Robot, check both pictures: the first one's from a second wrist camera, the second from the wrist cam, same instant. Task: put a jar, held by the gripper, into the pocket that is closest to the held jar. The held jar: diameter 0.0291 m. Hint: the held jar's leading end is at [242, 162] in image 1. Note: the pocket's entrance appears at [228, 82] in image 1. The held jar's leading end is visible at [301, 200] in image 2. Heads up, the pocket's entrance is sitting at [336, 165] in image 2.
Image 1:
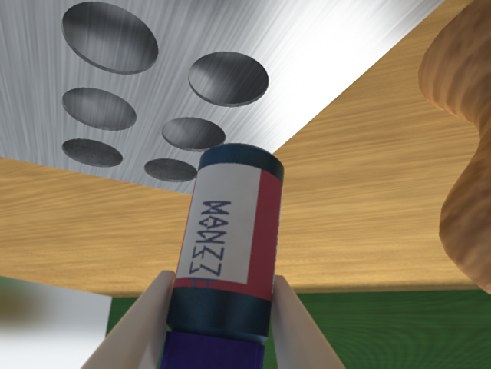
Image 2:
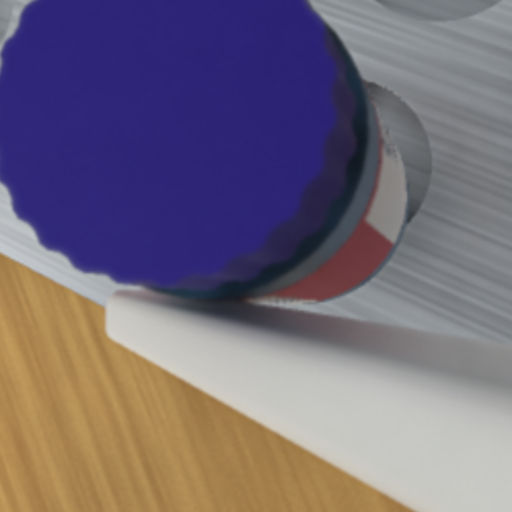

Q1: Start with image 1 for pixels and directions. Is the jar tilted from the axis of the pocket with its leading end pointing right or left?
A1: Right
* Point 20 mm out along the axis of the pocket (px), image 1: [226, 125]
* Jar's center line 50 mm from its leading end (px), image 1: [219, 314]
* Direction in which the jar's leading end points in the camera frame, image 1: [0.13, -0.90, 0.41]
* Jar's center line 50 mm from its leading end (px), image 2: [210, 142]
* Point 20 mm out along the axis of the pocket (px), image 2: [319, 159]
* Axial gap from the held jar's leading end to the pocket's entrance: 34.5 mm
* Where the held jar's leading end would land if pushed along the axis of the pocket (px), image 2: [334, 202]
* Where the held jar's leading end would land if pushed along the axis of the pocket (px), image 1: [245, 83]
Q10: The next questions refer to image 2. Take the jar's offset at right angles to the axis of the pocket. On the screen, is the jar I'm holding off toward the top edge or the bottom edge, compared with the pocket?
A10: bottom
